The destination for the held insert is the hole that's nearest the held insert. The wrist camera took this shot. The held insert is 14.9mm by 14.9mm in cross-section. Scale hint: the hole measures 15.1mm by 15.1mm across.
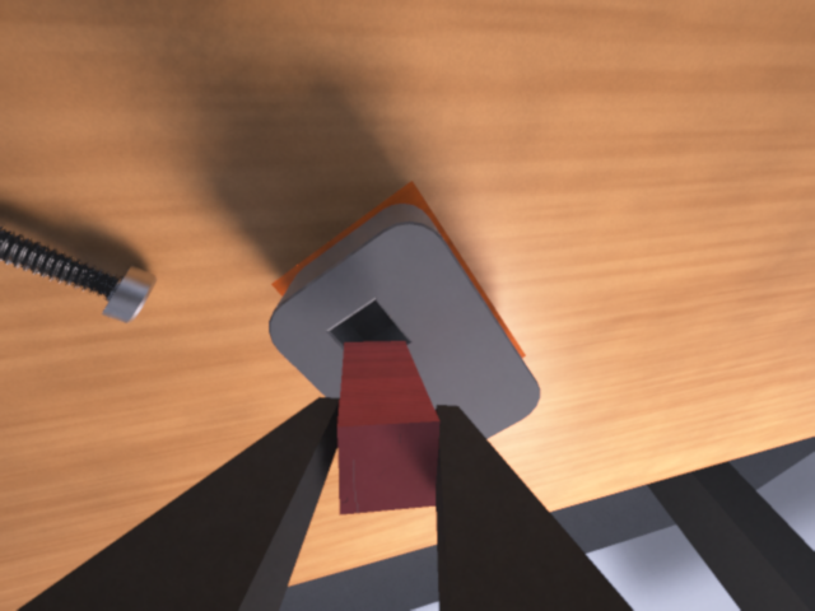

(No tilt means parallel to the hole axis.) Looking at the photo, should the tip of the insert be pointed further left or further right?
It should be pointed further right.
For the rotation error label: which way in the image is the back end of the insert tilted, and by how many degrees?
Right, 4°
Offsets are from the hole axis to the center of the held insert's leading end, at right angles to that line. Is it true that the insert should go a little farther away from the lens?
No
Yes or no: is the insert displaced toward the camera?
No
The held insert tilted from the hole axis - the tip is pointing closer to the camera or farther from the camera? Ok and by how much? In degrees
Farther, 11°
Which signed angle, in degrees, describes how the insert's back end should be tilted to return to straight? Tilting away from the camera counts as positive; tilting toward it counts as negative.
+11°
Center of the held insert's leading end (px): (374, 370)
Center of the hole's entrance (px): (369, 336)
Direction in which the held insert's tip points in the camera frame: [-0.15, -0.23, 0.96]
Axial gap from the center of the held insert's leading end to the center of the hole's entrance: 9 mm
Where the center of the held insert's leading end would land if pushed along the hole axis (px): (375, 351)
